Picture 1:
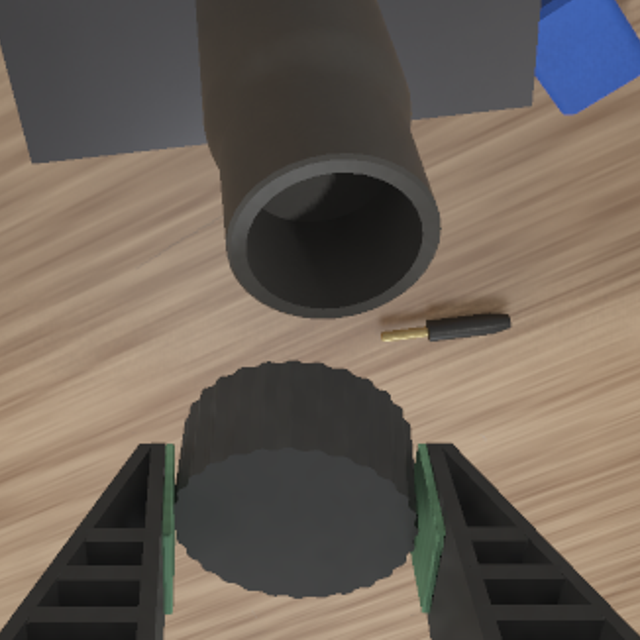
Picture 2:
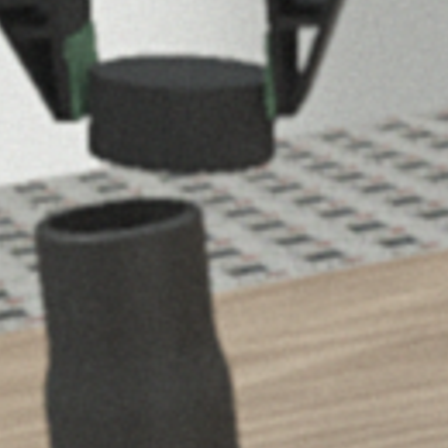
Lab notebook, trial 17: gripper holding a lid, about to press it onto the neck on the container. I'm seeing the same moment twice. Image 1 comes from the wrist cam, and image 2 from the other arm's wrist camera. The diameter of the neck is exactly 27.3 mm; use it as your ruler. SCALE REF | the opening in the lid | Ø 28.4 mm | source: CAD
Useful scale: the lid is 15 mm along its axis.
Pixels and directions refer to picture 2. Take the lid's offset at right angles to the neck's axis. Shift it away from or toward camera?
Toward
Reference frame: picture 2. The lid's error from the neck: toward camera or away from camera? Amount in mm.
Away from camera, 32.7 mm.
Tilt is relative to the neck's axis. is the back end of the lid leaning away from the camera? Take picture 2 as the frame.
no
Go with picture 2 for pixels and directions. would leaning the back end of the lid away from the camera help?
yes
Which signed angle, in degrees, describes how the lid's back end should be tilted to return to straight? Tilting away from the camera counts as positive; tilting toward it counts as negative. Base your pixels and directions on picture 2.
+2°
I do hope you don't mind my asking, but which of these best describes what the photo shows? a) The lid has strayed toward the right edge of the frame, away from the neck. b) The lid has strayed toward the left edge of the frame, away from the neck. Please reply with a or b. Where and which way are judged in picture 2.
a
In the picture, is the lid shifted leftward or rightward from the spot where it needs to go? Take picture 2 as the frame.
It's shifted rightward.
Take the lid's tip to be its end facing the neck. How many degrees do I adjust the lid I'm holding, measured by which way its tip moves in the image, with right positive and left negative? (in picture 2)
8°
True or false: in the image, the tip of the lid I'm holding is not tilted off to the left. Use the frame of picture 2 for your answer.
False
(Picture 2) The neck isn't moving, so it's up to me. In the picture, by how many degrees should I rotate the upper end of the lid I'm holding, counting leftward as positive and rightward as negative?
8°
